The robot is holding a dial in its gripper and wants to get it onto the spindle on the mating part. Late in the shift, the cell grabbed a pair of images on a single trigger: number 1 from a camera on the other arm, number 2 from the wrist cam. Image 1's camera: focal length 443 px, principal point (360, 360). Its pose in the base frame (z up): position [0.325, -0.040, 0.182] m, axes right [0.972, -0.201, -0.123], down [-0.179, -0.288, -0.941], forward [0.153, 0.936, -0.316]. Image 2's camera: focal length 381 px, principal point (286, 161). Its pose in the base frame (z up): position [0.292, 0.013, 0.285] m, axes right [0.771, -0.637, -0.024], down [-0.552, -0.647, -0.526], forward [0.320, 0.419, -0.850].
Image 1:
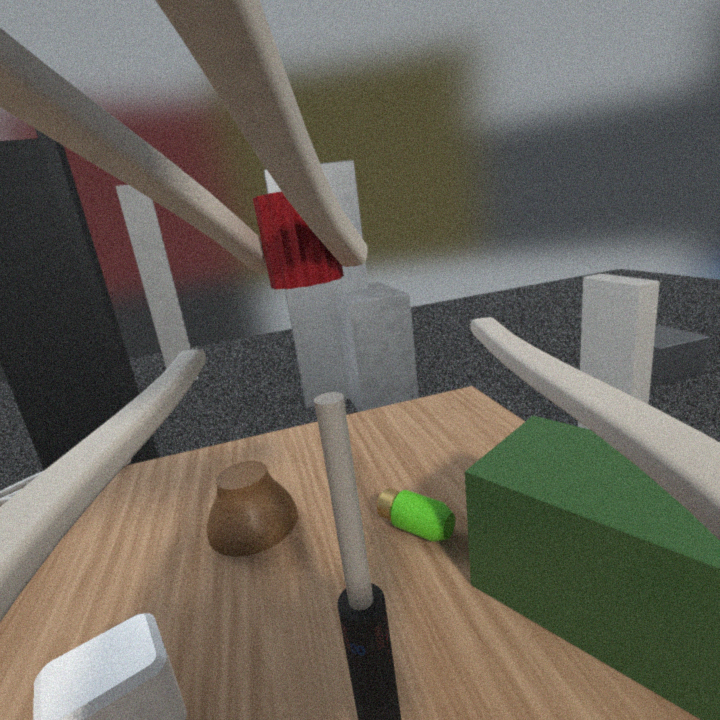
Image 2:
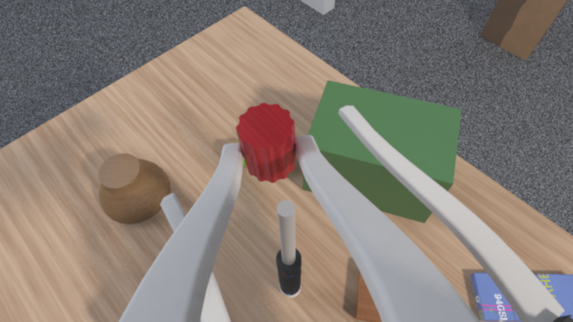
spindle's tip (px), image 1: (328, 398)
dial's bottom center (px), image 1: (307, 281)
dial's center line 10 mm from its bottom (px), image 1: (300, 242)
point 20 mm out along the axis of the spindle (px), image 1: (317, 324)
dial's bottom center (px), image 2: (270, 160)
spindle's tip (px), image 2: (285, 208)
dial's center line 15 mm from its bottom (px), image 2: (267, 137)
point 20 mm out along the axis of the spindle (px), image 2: (284, 186)
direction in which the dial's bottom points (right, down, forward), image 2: [0.05, 0.53, 0.85]
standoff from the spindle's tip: 29.7 mm
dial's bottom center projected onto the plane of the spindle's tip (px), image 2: (274, 196)
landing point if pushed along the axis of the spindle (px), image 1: (324, 388)
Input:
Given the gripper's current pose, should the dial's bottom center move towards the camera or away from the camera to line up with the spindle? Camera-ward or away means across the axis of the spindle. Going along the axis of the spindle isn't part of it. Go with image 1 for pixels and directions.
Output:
towards
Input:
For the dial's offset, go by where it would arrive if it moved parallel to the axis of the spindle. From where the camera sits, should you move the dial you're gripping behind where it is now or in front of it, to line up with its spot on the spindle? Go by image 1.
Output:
In front
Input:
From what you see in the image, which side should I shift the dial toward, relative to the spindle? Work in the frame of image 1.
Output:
The right
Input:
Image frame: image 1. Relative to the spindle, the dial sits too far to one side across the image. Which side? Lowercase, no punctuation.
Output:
left
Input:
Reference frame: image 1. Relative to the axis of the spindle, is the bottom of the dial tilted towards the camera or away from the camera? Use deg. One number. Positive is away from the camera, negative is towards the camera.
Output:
-1
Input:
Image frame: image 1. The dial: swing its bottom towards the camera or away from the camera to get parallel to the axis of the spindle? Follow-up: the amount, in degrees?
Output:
1° away
